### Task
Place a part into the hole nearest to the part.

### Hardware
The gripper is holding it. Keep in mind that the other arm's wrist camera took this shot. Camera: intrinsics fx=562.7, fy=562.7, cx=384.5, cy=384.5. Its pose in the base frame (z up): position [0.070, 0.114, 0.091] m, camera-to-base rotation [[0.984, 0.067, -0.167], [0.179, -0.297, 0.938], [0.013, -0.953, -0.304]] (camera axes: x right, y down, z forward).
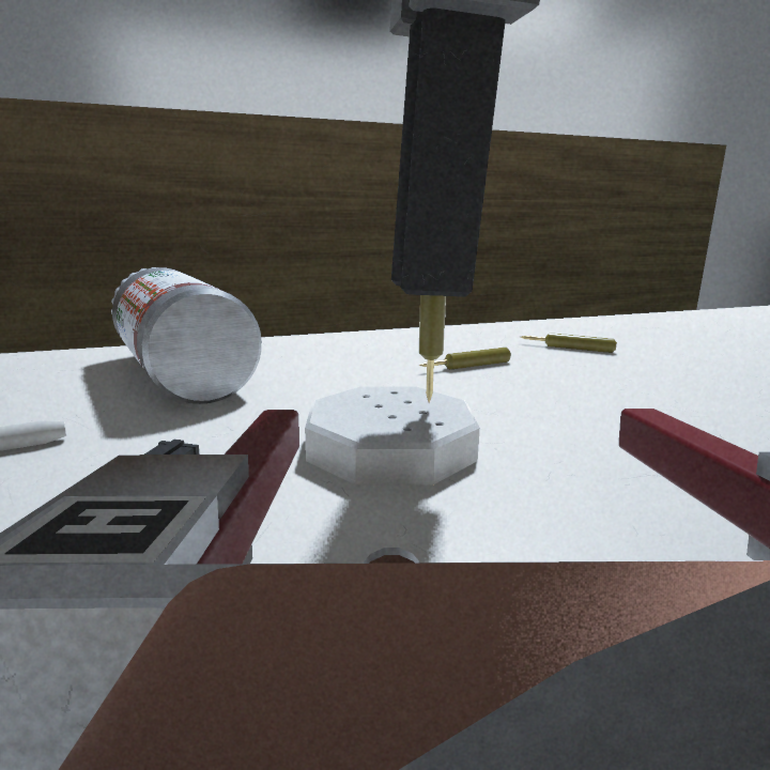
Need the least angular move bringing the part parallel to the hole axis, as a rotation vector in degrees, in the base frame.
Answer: [0, 0, 0]
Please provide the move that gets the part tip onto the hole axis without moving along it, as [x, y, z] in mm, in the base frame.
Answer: [-1.8, -3.5, 0.0]
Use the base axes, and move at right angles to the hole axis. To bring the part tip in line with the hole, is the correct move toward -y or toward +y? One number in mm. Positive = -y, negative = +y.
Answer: 3.5
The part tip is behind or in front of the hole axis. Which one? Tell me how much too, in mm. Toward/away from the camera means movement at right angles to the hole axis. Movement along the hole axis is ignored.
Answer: Behind, 3.3 mm
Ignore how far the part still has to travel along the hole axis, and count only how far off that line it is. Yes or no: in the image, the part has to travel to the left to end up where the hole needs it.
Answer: Yes
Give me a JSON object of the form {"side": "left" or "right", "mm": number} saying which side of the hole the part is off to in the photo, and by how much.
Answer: {"side": "right", "mm": 2.1}
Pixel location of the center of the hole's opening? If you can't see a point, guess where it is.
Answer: (422, 412)
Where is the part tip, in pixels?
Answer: (428, 403)
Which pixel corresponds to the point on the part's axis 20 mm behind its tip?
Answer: (431, 348)
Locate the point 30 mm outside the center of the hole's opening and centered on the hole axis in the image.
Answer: (425, 328)
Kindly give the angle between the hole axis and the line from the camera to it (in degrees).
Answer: 70°
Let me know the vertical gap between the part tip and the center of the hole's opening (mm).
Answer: 2.3 mm
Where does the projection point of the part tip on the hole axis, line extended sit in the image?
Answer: (422, 406)
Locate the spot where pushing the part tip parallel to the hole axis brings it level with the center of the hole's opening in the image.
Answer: (428, 409)
